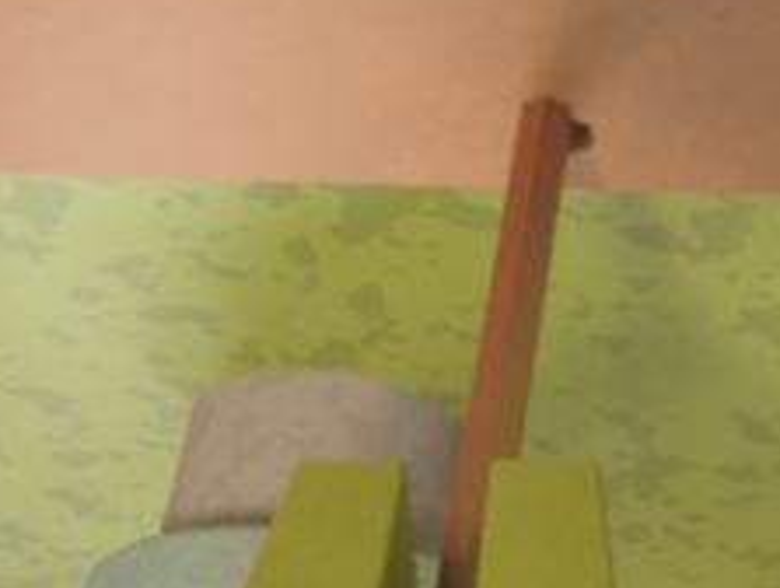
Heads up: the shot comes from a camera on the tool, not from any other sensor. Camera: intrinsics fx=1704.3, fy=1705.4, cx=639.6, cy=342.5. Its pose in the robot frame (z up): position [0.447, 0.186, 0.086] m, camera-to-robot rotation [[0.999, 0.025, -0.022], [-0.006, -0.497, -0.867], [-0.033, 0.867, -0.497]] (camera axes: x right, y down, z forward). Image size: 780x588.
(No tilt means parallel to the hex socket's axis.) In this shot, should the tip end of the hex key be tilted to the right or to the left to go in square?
It should be tilted to the left.
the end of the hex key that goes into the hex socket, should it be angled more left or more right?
left
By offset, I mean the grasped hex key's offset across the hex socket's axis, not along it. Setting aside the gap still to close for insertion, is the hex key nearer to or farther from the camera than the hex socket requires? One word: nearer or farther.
nearer
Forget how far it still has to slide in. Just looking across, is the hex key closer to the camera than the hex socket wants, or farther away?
closer
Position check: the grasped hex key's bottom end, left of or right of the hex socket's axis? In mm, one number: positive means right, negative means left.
-1
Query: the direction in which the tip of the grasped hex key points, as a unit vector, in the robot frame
[0.07, -0.01, -1.00]
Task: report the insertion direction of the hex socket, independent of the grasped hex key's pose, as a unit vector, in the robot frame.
[0.00, 0.00, -1.00]
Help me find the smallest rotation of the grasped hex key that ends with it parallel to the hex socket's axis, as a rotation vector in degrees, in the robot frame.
[0, 4, 0]
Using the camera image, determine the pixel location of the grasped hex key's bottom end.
[547, 111]
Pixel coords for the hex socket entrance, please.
[566, 136]
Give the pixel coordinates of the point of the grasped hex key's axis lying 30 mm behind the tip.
[484, 486]
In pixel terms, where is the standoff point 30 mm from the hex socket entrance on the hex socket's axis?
[541, 507]
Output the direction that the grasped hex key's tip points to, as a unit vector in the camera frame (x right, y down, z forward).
[0.11, -0.86, 0.50]
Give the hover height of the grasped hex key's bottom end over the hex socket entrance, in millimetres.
0 mm
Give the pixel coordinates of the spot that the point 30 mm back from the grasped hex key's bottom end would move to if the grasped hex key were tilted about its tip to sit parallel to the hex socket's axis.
[519, 489]
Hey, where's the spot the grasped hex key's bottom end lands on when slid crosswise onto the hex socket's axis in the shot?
[565, 139]
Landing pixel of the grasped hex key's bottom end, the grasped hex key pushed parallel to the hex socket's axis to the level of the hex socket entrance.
[548, 108]
